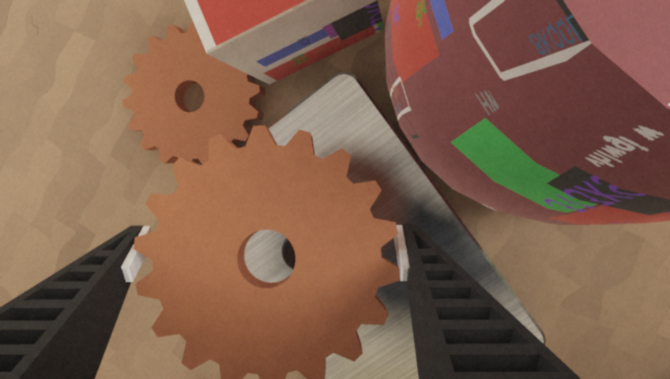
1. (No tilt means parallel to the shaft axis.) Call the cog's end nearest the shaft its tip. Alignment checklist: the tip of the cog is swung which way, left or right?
left
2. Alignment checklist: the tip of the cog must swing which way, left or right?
right
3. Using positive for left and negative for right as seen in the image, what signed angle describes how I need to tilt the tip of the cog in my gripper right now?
-8°
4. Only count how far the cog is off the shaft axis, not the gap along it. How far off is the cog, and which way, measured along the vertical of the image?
1 mm toward the top
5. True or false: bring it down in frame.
True
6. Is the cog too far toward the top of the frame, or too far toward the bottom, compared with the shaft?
Too far toward the top
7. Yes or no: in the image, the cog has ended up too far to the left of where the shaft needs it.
Yes
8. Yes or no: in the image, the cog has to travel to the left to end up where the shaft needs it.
No
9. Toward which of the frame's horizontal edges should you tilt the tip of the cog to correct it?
Toward the top edge
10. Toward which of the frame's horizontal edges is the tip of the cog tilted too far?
Toward the bottom edge
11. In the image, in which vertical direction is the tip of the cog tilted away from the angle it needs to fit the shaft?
Down
